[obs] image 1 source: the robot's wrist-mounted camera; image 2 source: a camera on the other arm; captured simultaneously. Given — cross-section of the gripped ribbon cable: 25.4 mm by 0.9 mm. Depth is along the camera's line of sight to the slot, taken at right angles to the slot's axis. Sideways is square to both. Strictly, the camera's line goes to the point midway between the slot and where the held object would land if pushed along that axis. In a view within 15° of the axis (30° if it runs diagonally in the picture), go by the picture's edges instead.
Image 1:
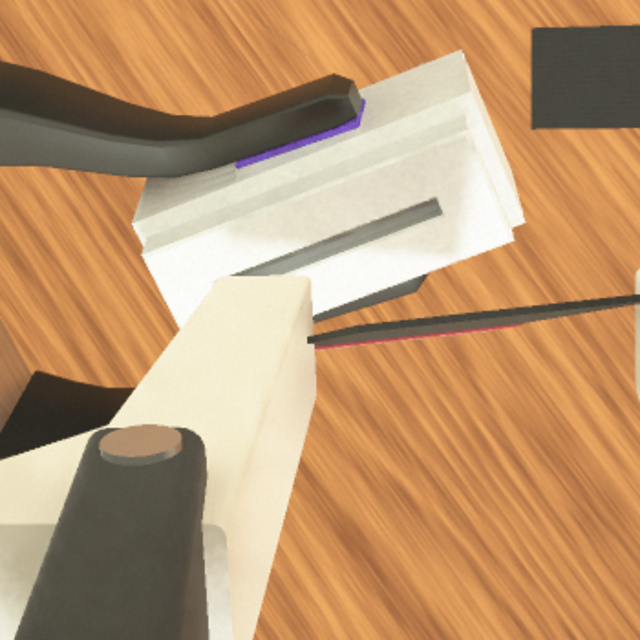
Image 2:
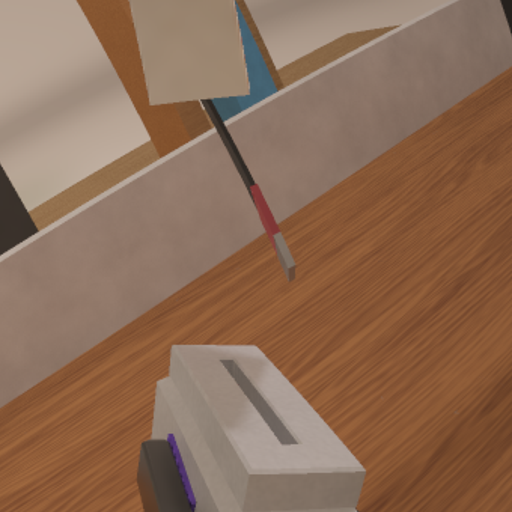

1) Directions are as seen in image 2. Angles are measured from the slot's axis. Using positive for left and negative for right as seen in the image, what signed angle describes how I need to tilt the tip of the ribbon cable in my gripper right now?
31°
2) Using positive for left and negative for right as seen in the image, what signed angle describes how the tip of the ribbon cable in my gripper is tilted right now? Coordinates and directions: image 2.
-31°
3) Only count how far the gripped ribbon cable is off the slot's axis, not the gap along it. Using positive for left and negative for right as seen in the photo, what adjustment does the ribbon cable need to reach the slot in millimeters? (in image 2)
+3 mm
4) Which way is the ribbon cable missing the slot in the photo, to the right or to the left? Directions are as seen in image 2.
It's missing it to the right.
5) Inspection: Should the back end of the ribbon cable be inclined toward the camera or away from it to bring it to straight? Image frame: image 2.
The back end should be inclined 17° toward the camera.
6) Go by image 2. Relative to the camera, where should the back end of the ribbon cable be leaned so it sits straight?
Toward the camera
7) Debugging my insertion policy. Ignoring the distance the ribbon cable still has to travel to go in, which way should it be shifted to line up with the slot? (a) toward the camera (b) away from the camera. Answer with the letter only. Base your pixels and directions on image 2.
a
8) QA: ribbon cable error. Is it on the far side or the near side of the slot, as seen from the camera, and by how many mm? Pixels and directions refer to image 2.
Far side, 4 mm
